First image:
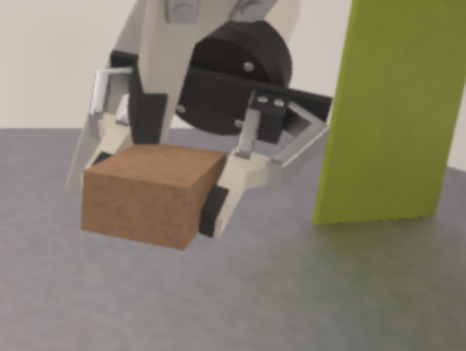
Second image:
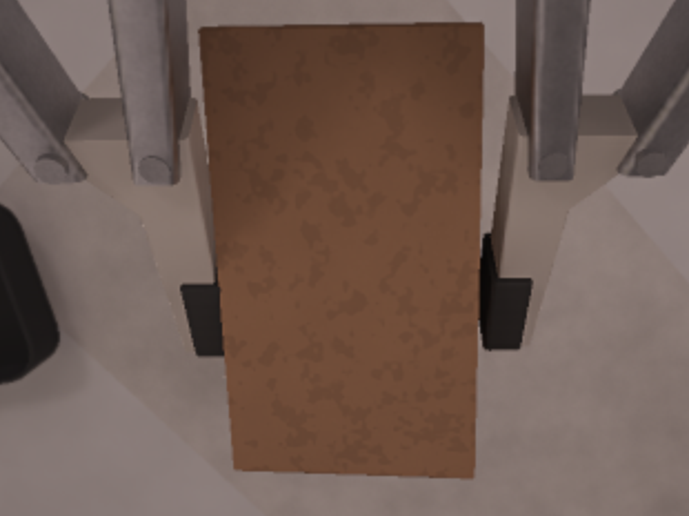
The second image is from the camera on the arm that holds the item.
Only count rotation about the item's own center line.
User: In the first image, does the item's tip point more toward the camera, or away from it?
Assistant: Toward
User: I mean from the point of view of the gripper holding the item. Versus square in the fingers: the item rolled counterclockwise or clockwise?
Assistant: Clockwise
